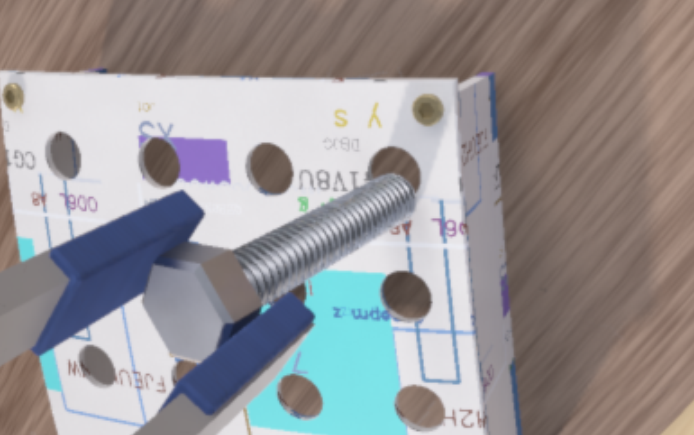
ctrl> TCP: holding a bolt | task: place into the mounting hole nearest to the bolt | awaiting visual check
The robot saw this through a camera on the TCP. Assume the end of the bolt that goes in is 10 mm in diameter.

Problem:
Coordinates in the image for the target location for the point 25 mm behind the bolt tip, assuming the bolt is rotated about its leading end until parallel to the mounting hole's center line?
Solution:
(348, 233)
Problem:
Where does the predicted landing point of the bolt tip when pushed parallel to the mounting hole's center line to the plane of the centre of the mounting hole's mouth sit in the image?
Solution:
(397, 196)
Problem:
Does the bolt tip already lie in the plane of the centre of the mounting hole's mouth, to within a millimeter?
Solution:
Yes
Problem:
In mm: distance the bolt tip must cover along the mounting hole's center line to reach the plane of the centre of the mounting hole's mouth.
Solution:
0.9 mm
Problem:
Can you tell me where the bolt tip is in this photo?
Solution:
(395, 197)
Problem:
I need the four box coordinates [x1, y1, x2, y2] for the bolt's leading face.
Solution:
[374, 173, 417, 220]
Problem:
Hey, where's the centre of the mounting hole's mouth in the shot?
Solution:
(394, 174)
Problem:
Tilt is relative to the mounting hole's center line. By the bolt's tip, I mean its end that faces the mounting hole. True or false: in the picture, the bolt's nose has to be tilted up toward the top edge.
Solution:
False
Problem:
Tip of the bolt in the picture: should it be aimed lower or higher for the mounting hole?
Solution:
lower
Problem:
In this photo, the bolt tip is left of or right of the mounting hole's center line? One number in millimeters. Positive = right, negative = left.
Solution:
0.4
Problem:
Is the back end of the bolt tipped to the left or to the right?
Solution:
left
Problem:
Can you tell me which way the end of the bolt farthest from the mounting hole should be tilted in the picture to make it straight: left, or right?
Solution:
Right
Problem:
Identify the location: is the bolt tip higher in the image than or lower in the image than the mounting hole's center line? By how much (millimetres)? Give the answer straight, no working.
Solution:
4.3 mm lower
